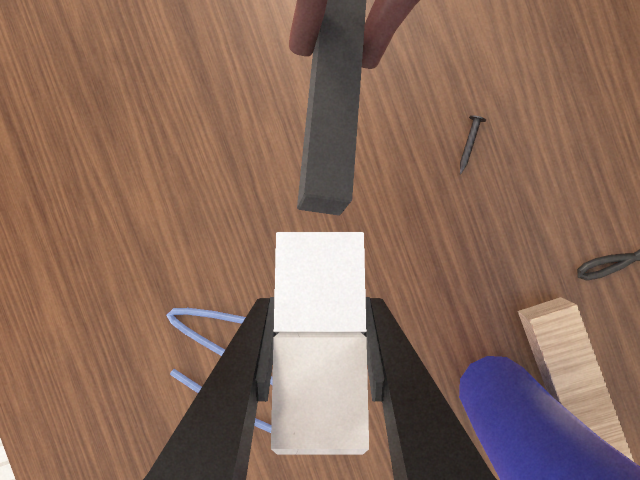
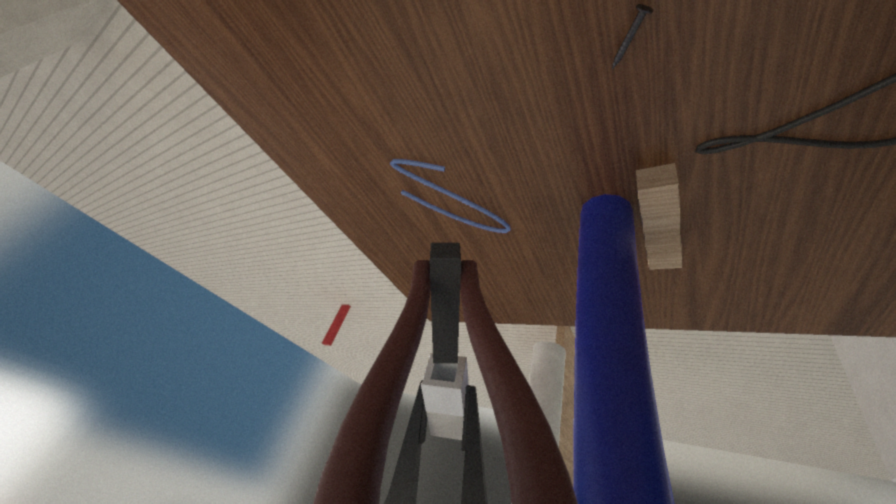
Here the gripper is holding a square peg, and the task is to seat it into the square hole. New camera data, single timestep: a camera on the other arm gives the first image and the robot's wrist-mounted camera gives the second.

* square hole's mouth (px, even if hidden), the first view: [320, 242]
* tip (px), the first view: [323, 206]
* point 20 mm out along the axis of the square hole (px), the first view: [320, 169]
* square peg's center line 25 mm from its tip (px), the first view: [330, 120]
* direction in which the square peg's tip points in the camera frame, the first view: [-0.08, 0.96, -0.26]
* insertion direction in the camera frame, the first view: [0.00, 0.97, -0.26]
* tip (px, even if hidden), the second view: [445, 354]
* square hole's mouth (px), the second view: [444, 370]
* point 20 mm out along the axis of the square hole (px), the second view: [441, 343]
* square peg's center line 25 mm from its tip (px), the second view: [445, 318]
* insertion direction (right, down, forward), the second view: [0.08, 0.84, 0.53]
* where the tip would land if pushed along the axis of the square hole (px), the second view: [447, 367]
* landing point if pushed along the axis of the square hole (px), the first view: [323, 244]

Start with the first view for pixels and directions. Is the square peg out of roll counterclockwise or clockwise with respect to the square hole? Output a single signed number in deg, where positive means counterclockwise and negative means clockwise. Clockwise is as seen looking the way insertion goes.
+11

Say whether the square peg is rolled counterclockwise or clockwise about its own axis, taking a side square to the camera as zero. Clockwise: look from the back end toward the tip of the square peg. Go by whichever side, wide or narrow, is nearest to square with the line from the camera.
counterclockwise

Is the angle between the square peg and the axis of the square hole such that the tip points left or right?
left

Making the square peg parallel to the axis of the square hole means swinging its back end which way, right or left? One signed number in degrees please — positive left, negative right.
+5

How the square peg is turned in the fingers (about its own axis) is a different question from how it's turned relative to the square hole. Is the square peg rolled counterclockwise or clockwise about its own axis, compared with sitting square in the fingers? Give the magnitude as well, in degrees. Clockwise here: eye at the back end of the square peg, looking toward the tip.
0°

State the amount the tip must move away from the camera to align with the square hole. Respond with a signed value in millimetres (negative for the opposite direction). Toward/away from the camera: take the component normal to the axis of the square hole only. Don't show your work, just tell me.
-2.0

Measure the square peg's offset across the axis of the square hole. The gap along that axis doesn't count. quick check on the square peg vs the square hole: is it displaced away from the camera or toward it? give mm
away from the camera, 2.0 mm
